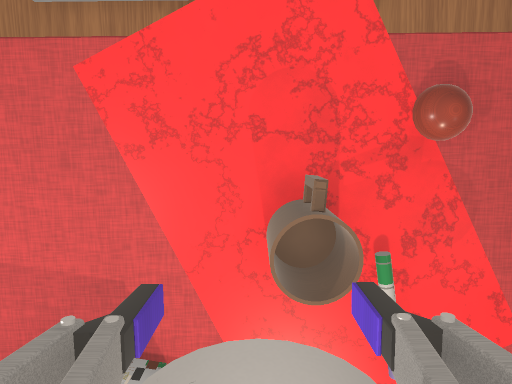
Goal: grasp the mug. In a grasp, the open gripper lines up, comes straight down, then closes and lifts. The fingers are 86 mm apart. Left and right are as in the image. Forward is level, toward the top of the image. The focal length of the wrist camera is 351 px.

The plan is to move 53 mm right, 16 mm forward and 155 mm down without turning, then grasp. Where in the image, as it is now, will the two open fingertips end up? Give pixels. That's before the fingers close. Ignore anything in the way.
(268, 209) and (364, 208)

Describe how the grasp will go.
It's held firmly, and lifts cleanly.
